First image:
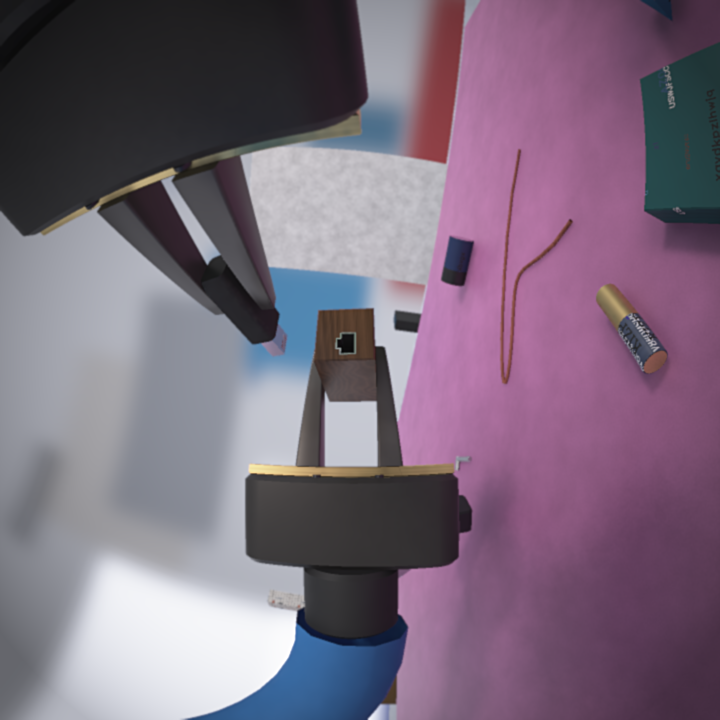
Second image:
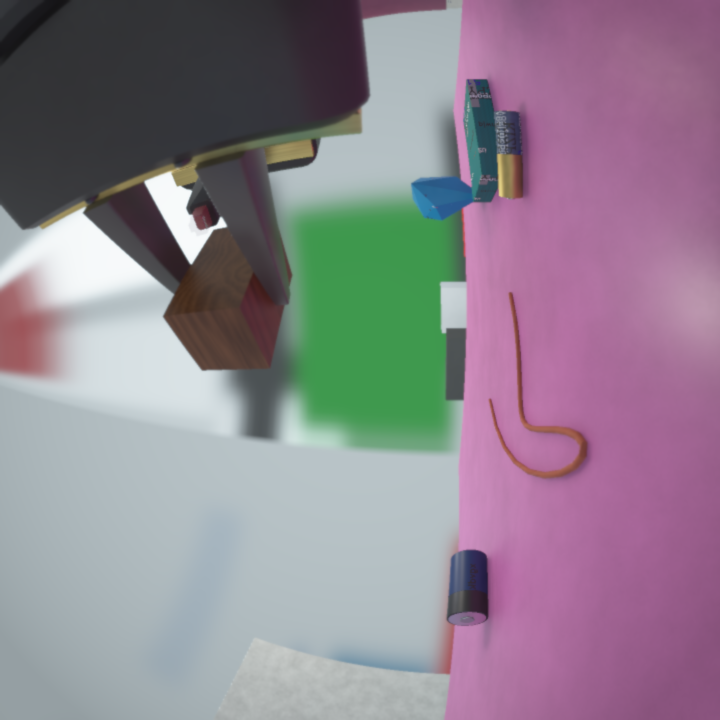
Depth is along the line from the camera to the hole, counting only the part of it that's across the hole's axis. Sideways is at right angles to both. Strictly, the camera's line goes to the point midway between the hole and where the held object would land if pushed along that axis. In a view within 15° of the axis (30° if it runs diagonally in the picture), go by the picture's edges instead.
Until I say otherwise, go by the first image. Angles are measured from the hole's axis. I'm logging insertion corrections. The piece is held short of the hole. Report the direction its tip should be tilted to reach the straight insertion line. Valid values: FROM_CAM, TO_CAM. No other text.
FROM_CAM

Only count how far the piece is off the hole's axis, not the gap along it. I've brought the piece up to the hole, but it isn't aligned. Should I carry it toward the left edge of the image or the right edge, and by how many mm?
The right edge, 34 mm

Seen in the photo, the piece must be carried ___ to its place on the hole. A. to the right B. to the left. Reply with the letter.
A

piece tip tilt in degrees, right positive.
11

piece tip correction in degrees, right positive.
-11

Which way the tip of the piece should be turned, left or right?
It should be turned to the left.
